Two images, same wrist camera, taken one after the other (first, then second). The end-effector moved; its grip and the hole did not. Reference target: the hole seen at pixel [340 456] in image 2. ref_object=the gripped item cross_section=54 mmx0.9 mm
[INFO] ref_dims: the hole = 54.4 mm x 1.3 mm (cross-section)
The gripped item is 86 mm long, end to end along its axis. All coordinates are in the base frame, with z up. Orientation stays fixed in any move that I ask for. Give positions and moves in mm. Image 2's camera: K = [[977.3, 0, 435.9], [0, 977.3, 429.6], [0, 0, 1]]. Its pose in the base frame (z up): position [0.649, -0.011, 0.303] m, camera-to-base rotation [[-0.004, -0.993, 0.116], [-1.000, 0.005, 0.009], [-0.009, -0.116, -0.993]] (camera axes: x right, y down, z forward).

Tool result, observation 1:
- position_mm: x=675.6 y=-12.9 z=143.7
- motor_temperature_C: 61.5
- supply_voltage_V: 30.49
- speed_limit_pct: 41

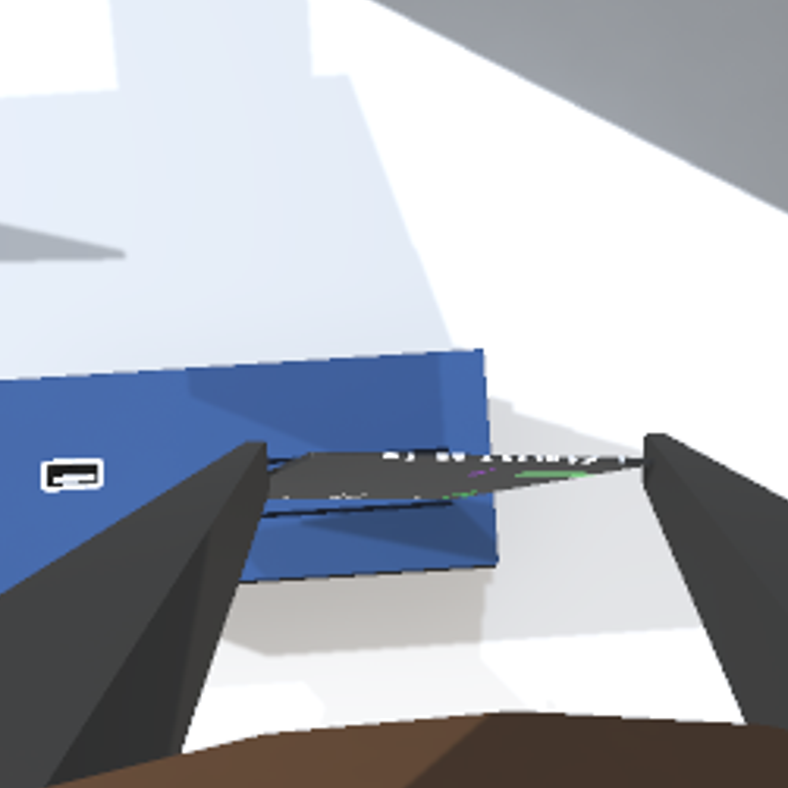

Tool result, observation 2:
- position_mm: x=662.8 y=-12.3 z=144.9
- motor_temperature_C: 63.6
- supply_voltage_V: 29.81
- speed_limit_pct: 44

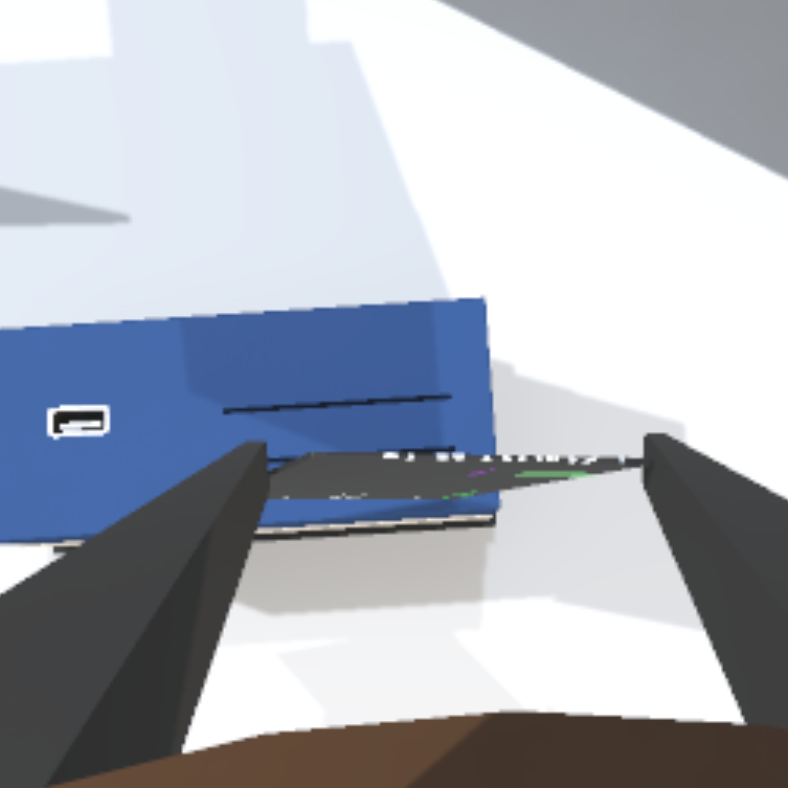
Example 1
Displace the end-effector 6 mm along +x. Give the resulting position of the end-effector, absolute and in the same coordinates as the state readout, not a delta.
x=668.8 y=-12.3 z=144.9
